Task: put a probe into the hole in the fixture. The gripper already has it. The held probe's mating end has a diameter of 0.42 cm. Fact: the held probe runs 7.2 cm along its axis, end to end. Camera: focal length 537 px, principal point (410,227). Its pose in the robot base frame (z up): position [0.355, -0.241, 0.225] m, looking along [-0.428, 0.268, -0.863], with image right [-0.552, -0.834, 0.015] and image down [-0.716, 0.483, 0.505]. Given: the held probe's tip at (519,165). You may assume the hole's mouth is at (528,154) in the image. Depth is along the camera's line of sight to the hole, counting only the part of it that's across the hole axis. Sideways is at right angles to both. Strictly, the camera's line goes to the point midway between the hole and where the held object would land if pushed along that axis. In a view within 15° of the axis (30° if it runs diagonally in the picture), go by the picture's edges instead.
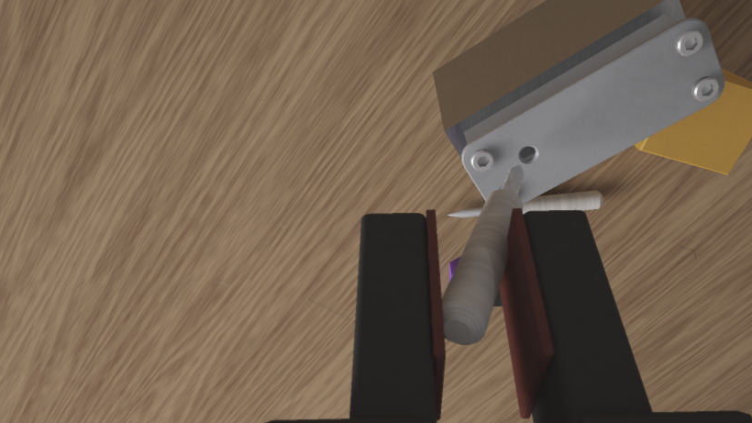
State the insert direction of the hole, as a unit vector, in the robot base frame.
[0.00, 0.00, -1.00]

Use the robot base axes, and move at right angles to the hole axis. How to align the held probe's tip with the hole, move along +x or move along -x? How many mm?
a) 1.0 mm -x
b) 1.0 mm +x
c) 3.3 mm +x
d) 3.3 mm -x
a

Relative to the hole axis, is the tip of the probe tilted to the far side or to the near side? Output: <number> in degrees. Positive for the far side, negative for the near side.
+10.3

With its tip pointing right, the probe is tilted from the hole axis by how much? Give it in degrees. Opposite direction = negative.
+15.9

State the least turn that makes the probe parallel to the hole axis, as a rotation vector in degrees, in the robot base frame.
[15, -11, 0]

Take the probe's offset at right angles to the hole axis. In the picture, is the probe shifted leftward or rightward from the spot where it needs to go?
It's shifted leftward.

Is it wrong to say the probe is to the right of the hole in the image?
Yes

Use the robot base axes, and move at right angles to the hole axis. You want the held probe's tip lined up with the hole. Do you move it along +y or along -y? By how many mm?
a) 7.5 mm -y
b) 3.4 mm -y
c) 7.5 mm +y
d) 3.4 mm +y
b

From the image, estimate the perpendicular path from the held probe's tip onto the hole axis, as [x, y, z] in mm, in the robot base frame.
[-1.0, -3.4, 0.0]
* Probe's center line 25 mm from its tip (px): (504,205)
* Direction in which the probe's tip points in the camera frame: [0.31, -0.47, 0.83]
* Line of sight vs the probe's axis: 23.1°
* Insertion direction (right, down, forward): [-0.01, -0.50, 0.86]

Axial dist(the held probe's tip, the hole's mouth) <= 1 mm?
No
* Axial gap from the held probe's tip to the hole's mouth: 5.1 mm
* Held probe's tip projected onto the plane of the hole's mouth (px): (516,158)
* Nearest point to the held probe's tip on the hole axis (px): (532,161)
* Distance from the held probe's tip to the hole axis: 3.6 mm
